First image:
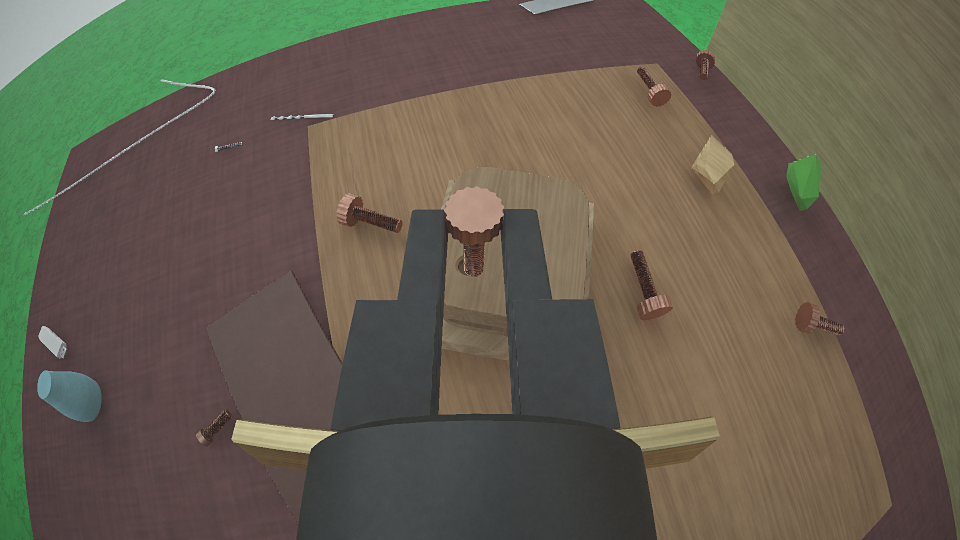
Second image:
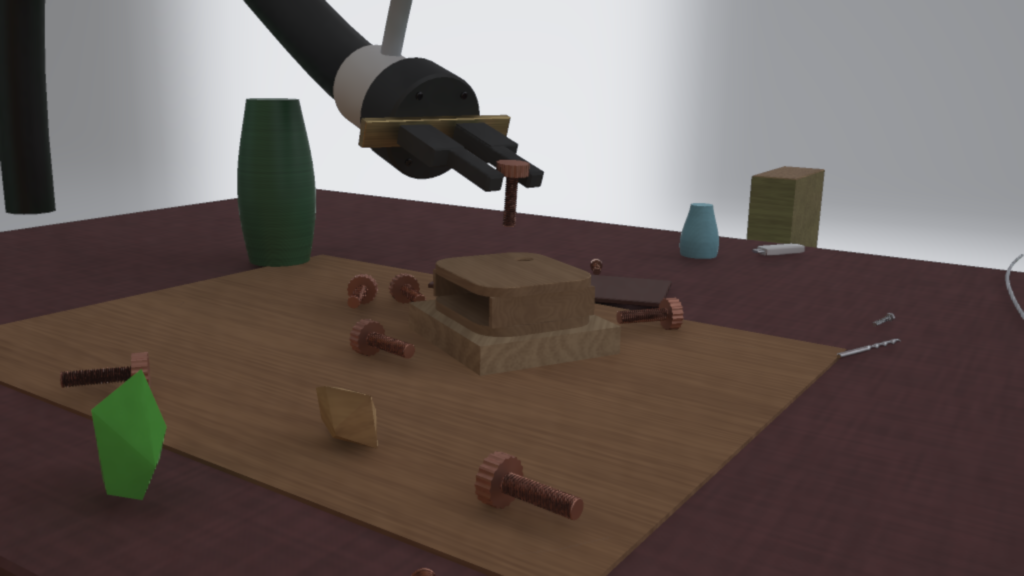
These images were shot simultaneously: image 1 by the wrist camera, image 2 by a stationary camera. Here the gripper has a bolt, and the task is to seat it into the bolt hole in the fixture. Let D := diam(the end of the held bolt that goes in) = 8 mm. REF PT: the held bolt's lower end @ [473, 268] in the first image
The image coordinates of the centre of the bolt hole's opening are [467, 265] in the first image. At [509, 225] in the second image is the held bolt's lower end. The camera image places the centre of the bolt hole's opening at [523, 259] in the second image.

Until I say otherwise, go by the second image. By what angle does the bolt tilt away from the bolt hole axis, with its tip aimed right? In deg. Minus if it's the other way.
-3
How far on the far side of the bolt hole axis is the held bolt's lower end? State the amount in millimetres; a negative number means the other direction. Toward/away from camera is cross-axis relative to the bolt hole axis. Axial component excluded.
6.7
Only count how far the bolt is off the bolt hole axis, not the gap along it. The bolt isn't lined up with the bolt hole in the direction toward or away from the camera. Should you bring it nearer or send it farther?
Nearer
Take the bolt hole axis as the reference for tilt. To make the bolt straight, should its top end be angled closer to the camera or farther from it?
It should be angled farther from the camera.
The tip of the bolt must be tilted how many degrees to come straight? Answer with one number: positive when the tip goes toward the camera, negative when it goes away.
+4°
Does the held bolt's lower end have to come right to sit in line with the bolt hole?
Yes
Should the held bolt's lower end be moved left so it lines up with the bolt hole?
No
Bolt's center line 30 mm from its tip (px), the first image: [474, 222]
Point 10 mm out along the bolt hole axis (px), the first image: [467, 254]
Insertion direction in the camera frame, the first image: [-0.01, 0.46, 0.89]
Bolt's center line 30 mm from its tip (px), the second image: [512, 175]
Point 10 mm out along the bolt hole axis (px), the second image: [524, 242]
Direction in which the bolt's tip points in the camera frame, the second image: [-0.06, 0.95, 0.31]
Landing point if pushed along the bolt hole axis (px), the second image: [508, 256]
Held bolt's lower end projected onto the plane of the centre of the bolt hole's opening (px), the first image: [474, 288]
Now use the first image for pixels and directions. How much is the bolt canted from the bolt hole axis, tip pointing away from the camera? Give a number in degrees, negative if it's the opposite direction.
-5
